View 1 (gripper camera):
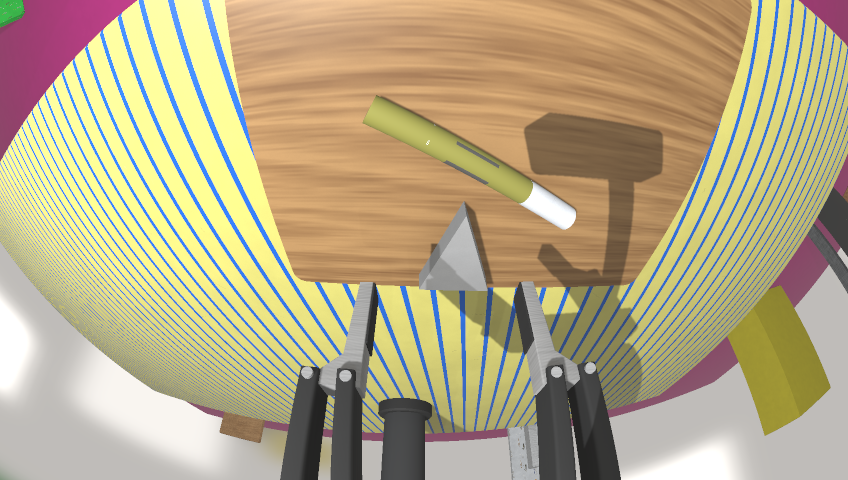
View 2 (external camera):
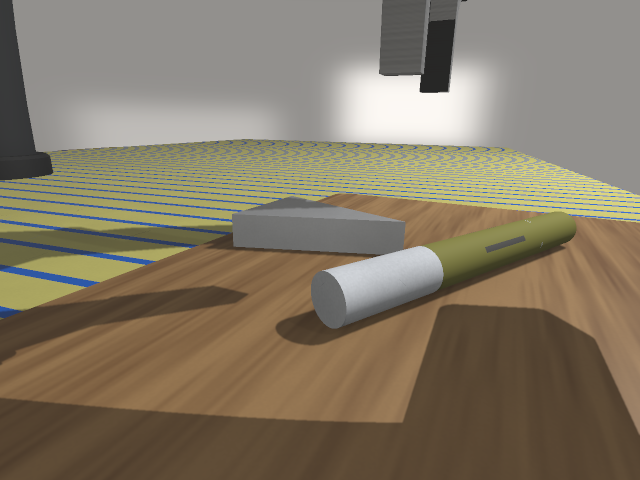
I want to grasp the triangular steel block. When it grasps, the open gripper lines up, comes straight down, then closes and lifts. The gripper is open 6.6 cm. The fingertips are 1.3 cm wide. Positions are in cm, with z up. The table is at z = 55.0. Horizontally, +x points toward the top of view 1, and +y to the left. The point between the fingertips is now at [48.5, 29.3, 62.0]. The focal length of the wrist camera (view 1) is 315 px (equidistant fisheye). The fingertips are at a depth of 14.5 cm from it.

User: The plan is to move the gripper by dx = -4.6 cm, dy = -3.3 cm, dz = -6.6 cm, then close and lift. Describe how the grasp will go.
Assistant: A finger hits the triangular steel block on the way in.

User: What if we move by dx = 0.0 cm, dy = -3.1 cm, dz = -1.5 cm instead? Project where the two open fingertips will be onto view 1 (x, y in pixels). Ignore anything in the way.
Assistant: [443, 267] and [565, 266]

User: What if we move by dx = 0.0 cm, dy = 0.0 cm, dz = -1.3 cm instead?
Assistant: [379, 271] and [511, 271]
